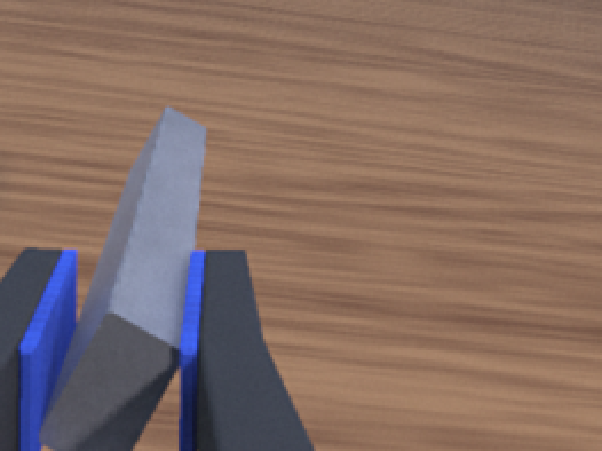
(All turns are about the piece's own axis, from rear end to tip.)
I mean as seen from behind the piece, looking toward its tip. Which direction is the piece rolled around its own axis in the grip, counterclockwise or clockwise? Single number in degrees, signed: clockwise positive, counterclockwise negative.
29
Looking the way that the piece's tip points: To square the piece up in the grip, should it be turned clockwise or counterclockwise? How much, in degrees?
Counterclockwise, 29°
